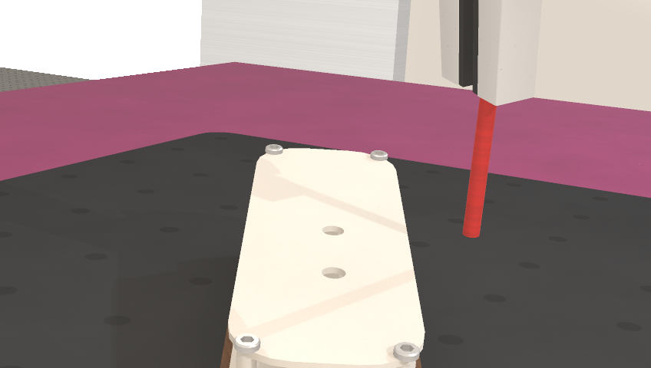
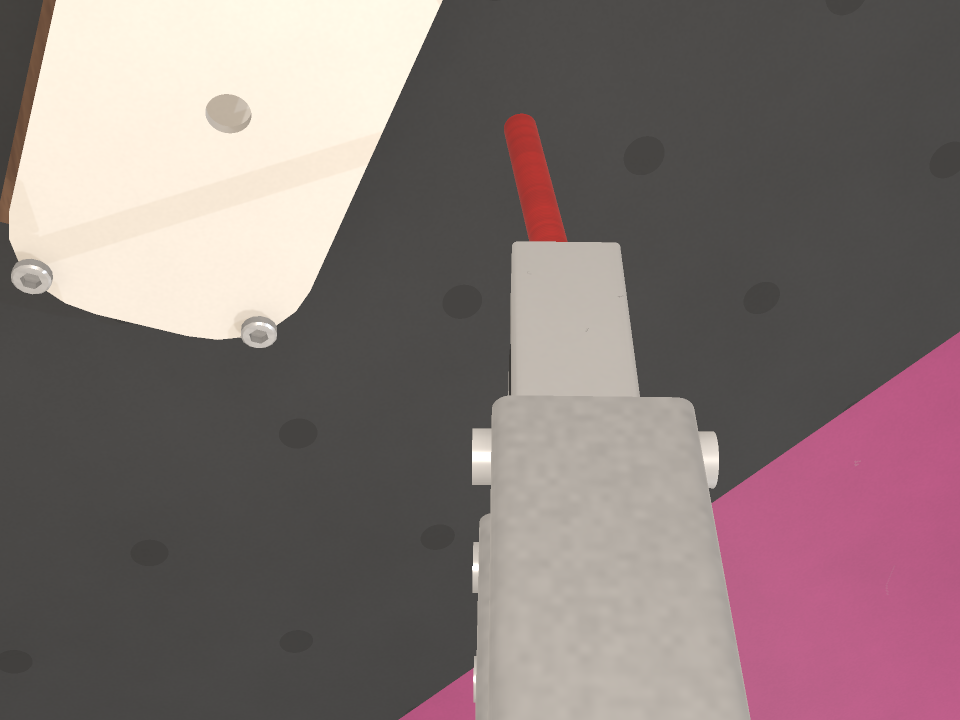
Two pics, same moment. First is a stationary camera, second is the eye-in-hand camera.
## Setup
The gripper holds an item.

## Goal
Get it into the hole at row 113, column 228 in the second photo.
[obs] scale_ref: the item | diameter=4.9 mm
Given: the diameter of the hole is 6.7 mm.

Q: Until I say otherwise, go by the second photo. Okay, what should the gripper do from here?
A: Move the item 43 mm left and 2 mm toward the camera. Then push it straight in.
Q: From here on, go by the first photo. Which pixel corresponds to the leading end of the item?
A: (471, 234)
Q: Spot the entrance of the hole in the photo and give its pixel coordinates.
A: (333, 272)
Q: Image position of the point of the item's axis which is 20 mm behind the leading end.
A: (479, 170)
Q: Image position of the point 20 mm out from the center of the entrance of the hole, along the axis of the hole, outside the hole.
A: (338, 206)
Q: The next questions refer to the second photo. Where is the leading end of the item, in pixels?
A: (520, 127)
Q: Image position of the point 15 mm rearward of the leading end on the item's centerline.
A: (534, 187)
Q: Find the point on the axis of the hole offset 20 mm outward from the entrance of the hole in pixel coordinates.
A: (221, 193)
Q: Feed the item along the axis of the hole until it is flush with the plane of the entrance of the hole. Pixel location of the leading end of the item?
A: (514, 104)
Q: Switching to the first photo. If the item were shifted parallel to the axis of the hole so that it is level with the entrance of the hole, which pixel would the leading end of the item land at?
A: (468, 253)
